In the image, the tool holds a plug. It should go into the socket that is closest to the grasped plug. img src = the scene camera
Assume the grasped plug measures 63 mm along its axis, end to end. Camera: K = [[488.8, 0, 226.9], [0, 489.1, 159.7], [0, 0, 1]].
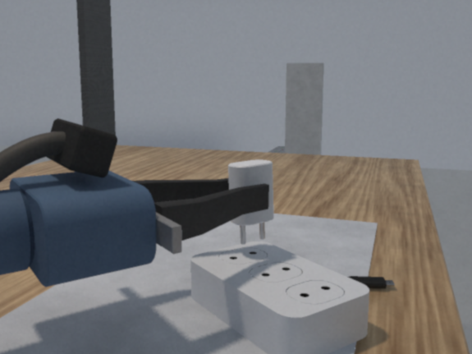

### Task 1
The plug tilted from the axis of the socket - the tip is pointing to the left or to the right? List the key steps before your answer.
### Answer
Tip at (252, 241)
50 mm back along its center line: (250, 179)
If it were straight, that would be at (253, 179)
The difference has a component of 2.6 px to the left
At about 1.29 px/mm, that's 2.6 / 1.29 = 2.0 mm
Its top leans asin(2.0 / 50) = 2° that way, so its tip points to the right
So: right
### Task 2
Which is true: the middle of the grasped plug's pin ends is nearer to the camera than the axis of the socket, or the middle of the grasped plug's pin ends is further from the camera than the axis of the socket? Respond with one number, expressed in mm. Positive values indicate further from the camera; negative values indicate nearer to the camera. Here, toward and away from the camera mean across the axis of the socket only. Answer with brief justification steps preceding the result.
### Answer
Tip at (252, 241), socket at (243, 255)
Gap along the axis ≈ 9.9 mm
Pushed straight in, it lands at (252, 253)
Its miss has a component of 2.4 px further from the camera
Scale that way ≈ 0.45 px/mm
Offset = 2.4 / 0.45 = 5.3 mm
So: 5.3
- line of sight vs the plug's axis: 72 degrees
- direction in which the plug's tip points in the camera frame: [0.04, 0.99, 0.14]
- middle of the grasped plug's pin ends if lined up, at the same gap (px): (243, 243)
